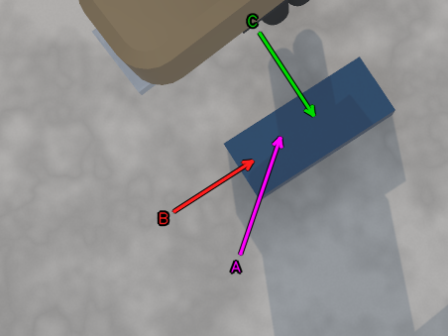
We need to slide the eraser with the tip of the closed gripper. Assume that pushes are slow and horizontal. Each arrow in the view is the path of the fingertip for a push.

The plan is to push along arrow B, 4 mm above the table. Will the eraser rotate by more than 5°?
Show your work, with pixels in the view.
The push goes from (174, 211) to (251, 161).
In the view, it goes mostly right.
The center of mass is at (309, 129).
The push's line passes through the center of mass.
Pushing right, through the center of mass, slides it with almost no turn.
Answer: No
